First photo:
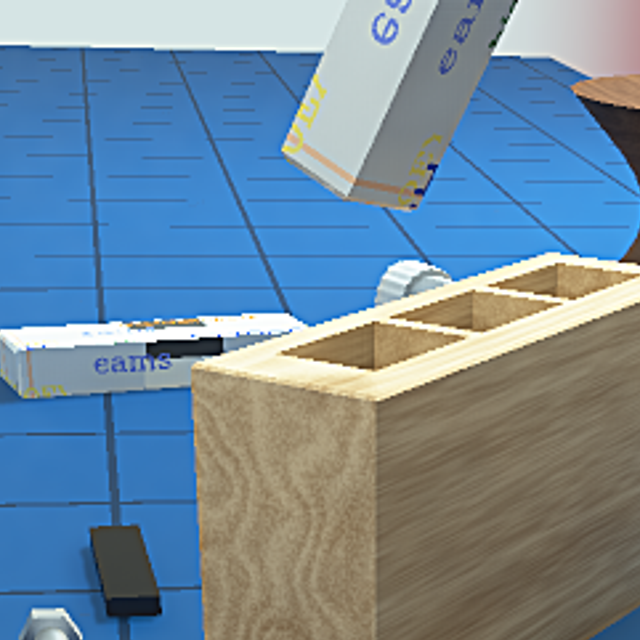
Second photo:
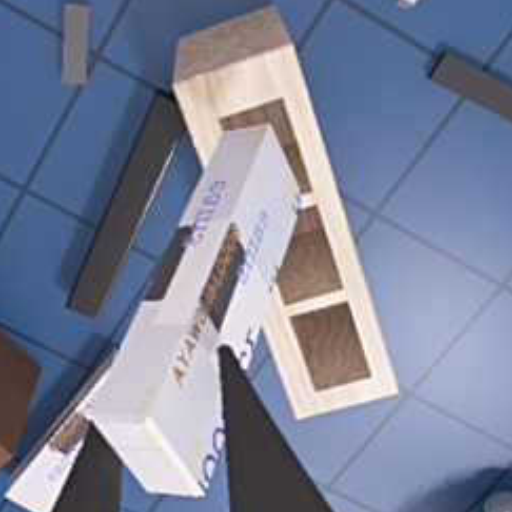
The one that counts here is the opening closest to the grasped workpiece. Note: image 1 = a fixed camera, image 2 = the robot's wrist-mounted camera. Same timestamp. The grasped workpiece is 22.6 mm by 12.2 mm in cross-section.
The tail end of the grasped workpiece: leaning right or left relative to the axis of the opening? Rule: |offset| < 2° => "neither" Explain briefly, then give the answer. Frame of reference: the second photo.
Tip at (264, 162)
50 mm back along its center line: (201, 320)
If it were straight, that would be at (283, 258)
The difference has a component of 95.3 px left
At about 5.27 px/mm, that's 95.3 / 5.27 = 18.1 mm
Its tail end leans asin(18.1 / 50) = 21° that way, so its tip points right
Final answer: Left
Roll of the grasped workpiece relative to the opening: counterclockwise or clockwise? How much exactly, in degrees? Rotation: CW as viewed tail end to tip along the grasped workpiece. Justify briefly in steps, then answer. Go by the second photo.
Across its tip, its midline runs from (245, 165) to (284, 159)
Matched to the opening, that would run from (245, 165) to (284, 160)
So it's rolled about 2° counterclockwise
Final answer: Counterclockwise, 2°
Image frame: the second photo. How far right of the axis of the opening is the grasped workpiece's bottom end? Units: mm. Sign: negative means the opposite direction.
-0.8
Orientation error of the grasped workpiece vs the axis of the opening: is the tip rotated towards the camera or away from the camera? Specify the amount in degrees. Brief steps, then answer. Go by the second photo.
Tip at (264, 162)
50 mm back along its center line: (201, 320)
If it were straight, that would be at (283, 258)
The difference has a component of 60.3 px away from the camera
At about 4.62 px/mm, that's 60.3 / 4.62 = 13.1 mm
Its tail end leans asin(13.1 / 50) = 15° that way, so its tip points towards the camera
Final answer: Towards, 15°
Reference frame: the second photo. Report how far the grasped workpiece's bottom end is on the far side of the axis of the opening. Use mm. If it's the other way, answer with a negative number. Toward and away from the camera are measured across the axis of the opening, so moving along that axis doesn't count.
-7.1
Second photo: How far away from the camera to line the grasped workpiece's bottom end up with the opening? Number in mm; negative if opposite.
7.1
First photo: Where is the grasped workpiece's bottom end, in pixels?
(348, 186)
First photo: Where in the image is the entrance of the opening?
(374, 345)
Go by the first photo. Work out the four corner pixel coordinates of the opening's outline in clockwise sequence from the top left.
(273, 353), (374, 321), (471, 337), (374, 371)
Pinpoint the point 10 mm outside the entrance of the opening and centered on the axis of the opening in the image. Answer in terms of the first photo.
(374, 277)
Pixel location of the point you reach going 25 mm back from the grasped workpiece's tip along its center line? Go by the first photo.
(427, 16)
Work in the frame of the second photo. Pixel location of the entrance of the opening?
(266, 155)
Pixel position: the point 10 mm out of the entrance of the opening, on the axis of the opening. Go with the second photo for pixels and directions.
(269, 169)
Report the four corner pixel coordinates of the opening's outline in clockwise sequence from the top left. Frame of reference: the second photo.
(217, 118), (283, 96), (313, 191), (250, 211)
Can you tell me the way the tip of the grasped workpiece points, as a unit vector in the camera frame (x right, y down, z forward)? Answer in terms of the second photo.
[0.34, -0.65, 0.68]
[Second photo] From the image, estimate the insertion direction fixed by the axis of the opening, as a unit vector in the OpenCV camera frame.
[0.05, -0.39, 0.92]
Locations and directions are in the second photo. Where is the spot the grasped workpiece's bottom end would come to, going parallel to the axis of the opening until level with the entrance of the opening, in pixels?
(258, 132)
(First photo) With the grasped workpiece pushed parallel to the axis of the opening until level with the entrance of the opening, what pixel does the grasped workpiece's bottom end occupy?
(349, 353)
